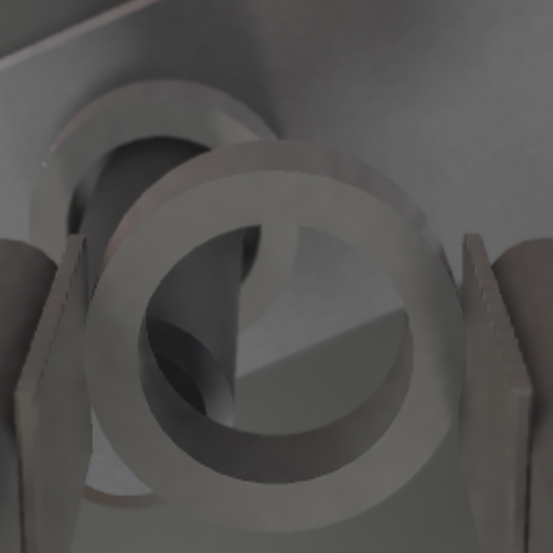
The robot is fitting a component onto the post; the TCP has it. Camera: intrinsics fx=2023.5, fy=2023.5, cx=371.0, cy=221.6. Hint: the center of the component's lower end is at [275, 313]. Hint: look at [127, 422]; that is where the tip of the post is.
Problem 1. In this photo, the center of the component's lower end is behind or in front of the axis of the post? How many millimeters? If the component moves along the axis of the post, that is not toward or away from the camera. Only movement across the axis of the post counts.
In front, 10.1 mm
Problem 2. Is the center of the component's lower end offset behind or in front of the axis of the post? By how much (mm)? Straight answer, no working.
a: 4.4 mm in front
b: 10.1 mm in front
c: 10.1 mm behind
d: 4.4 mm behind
b
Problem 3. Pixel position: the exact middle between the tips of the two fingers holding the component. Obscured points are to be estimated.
[275, 342]
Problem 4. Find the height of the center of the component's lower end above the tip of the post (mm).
0.1 mm
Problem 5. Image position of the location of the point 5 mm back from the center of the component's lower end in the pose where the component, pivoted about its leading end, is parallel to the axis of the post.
[275, 335]
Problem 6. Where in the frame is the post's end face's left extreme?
[48, 415]
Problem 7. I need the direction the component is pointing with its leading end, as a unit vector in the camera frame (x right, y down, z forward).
[-0.05, -0.28, 0.96]
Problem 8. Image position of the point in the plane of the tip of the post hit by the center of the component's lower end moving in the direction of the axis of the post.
[275, 313]
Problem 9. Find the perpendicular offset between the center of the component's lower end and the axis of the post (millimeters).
14.6 mm
